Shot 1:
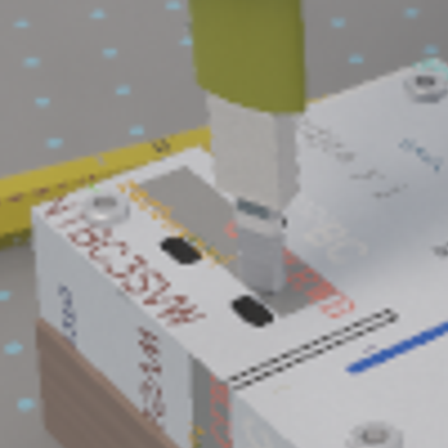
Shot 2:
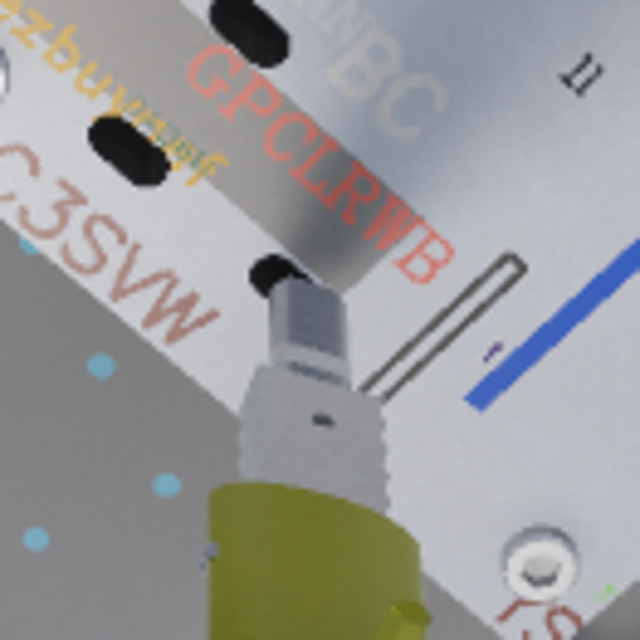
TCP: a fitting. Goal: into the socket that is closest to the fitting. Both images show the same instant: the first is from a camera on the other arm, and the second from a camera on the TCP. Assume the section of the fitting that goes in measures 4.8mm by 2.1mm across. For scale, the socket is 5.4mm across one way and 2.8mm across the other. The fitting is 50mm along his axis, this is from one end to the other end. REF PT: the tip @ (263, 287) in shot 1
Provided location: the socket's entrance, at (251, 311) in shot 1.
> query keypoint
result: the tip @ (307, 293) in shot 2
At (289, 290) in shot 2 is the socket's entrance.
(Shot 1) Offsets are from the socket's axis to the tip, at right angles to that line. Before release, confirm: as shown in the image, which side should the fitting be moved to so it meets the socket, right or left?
Left
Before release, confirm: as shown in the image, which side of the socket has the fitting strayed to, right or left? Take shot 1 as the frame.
Right
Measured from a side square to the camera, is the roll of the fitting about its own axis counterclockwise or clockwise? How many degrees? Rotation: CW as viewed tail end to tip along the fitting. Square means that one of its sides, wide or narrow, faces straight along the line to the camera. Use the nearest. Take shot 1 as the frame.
Hard to tell from this view: probably between 41.0° clockwise and 5.0° clockwise. A closer look or another angle would help.
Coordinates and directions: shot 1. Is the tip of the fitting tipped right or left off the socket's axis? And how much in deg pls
right, 1.4°
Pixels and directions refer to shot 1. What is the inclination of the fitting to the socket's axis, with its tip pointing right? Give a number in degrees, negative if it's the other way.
1.4
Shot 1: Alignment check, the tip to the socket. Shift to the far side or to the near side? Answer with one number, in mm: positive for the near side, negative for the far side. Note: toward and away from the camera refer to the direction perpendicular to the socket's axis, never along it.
0.6
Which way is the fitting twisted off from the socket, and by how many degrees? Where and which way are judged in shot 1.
Counterclockwise, 24.3°
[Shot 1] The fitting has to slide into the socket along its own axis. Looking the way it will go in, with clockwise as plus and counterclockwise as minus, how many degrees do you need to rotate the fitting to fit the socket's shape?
+24.3°
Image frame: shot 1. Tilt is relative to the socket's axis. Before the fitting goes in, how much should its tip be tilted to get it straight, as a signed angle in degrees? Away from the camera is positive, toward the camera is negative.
-5.6°
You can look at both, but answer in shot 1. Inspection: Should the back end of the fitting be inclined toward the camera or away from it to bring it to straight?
The back end should be inclined 5.6° away from the camera.
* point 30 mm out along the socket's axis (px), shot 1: (241, 39)
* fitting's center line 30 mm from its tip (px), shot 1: (246, 31)
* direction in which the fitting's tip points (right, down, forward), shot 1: [-0.01, 0.81, 0.58]
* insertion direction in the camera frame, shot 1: [-0.03, 0.87, 0.50]
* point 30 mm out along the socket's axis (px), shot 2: (297, 545)
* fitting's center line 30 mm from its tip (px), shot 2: (317, 602)
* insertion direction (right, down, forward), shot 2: [0.00, -0.54, 0.84]
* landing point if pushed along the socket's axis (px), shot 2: (306, 276)
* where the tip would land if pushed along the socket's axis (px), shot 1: (264, 306)
